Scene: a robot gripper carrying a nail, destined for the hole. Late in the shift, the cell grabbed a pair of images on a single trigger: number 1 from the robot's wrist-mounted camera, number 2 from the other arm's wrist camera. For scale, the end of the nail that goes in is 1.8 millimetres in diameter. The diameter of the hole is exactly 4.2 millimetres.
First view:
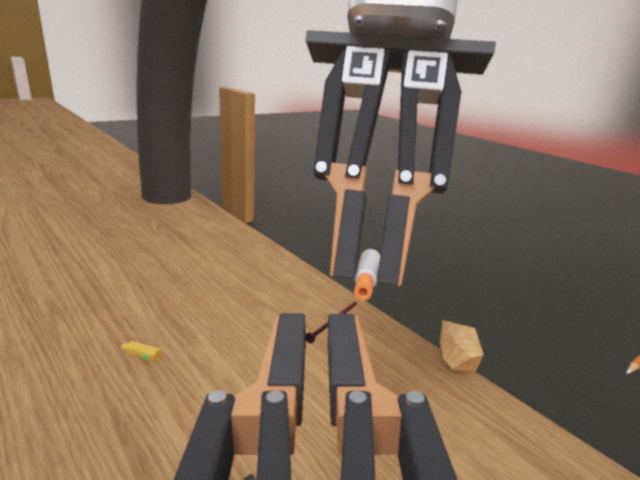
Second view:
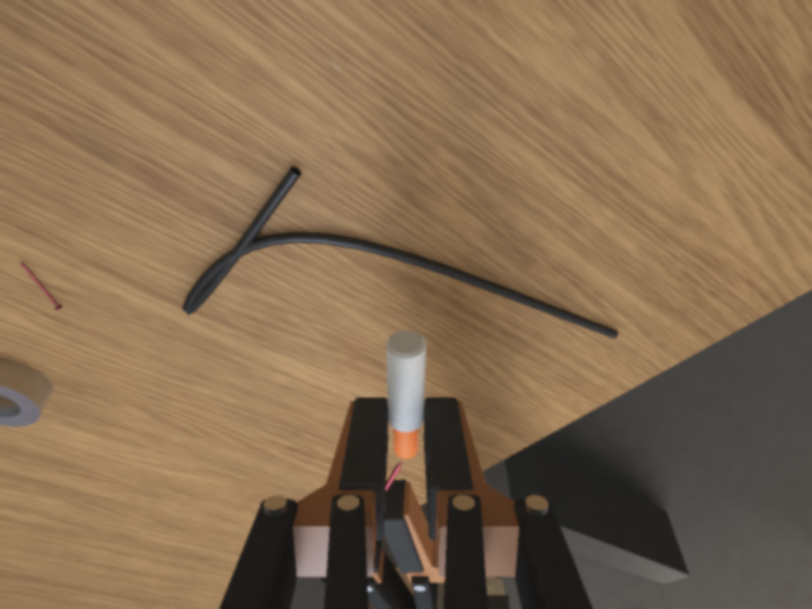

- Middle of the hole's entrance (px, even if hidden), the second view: (405, 448)
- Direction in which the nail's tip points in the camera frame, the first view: [0.51, -0.22, 0.83]
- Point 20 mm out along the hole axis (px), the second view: (405, 484)
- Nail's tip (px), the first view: (357, 302)
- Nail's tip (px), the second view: (401, 462)
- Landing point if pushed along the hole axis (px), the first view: (359, 293)
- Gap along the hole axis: 8.4 mm
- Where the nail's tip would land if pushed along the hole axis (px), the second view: (401, 446)
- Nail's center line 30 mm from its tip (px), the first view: (320, 329)
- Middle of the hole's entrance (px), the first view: (362, 292)
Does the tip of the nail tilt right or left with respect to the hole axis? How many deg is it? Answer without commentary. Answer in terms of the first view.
Right, 20.4°
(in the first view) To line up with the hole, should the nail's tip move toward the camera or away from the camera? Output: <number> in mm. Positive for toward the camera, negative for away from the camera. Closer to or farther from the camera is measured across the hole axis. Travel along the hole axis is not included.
1.0
